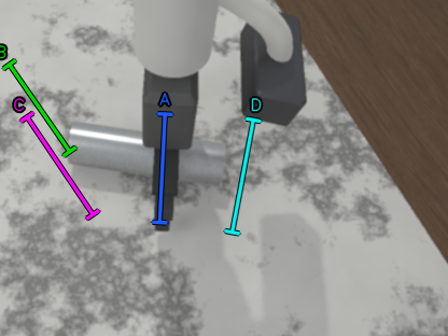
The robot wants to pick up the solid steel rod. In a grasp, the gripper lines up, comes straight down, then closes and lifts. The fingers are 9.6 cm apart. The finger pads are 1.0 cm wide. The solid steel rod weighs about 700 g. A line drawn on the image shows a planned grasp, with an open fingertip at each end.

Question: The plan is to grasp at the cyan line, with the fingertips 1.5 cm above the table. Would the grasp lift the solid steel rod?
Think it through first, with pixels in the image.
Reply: Open fingertips: (232, 232) and (253, 119)
Way in: clear.
Between the pads: nothing. They close 1.0 cm to the side of it.
Answer: No
